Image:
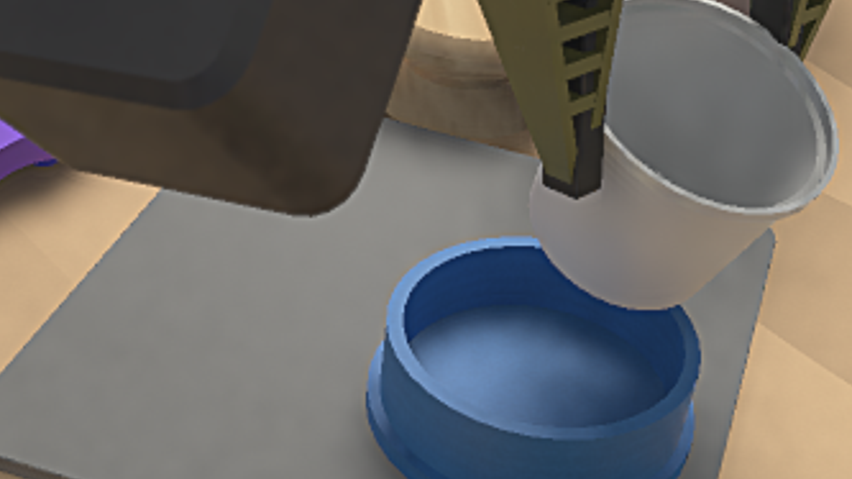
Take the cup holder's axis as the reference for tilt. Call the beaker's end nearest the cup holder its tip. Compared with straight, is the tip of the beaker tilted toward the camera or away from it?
The tip is tilted 13.0° away from the camera.
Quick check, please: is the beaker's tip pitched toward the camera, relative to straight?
No
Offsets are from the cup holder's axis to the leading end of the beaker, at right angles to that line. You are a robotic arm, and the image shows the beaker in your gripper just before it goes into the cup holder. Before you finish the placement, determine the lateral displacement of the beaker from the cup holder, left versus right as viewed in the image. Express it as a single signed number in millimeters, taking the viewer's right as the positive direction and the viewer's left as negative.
+8.6 mm
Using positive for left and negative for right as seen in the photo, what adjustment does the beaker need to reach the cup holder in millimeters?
+8.6 mm
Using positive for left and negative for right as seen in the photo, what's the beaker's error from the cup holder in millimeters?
-8.6 mm
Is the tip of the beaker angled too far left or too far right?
Too far left
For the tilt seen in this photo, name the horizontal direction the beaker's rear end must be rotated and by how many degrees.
Left, 15.1°
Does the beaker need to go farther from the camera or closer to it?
Closer to the camera, by 15.9 mm.
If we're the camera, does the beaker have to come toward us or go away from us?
toward us
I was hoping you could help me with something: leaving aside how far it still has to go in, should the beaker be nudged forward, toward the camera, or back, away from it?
forward
